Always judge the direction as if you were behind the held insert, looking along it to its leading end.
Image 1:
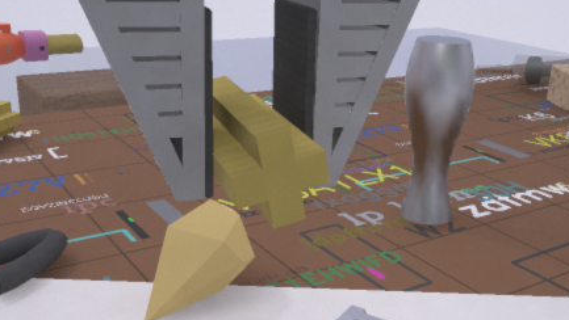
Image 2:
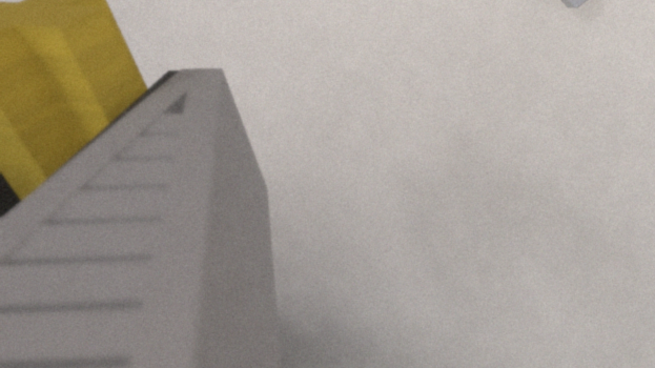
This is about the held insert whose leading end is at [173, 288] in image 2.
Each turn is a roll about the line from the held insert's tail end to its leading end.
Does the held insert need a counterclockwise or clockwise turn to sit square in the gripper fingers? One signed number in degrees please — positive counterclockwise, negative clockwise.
12
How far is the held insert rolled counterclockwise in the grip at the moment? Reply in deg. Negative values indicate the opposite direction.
-12
